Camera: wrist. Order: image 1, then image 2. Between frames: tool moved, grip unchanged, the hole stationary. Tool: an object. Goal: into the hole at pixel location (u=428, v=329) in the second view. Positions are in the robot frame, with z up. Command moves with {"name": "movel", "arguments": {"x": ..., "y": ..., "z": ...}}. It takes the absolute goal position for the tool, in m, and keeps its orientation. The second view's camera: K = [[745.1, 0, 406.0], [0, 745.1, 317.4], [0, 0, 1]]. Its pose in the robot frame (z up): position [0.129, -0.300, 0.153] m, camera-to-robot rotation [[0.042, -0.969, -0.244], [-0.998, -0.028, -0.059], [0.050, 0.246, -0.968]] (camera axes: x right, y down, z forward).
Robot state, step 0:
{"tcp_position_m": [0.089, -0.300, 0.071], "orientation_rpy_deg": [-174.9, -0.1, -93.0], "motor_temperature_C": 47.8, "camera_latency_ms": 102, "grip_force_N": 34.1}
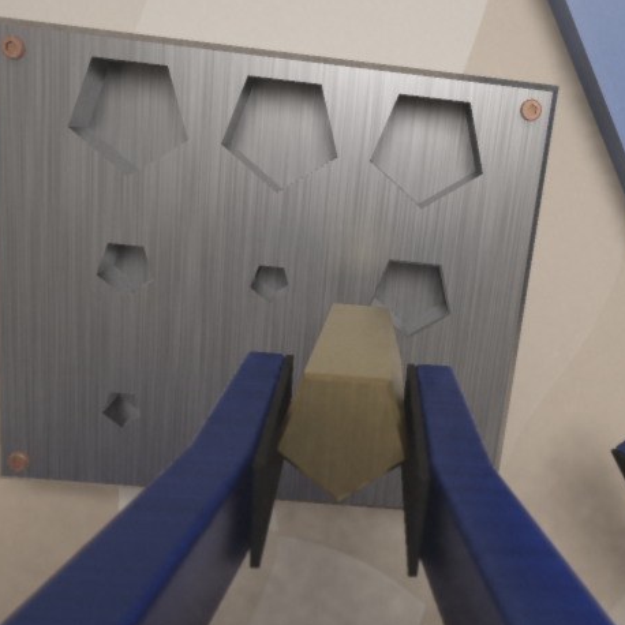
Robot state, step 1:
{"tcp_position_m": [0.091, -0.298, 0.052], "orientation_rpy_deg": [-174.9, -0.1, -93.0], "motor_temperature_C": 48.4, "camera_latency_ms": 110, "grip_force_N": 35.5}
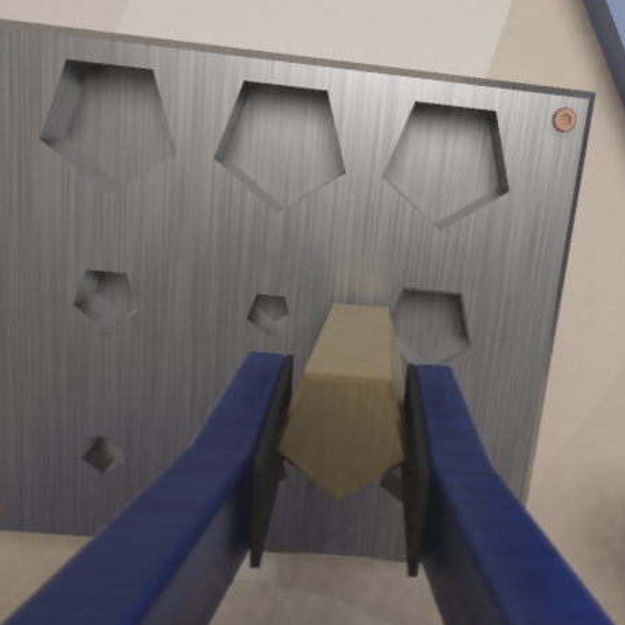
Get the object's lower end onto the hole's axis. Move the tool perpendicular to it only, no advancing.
{"name": "movel", "arguments": {"x": 0.093, "y": -0.311, "z": 0.052}}
